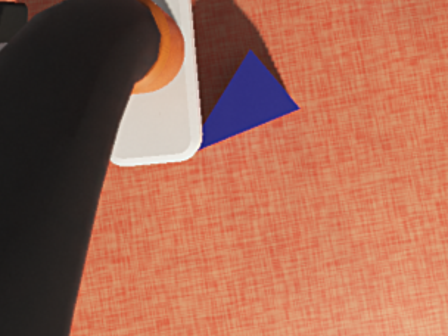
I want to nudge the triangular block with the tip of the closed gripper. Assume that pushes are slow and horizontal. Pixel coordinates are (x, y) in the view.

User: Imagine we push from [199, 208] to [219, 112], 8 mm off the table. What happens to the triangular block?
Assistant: It slides, and turns clockwise by about 50° (seen from above).
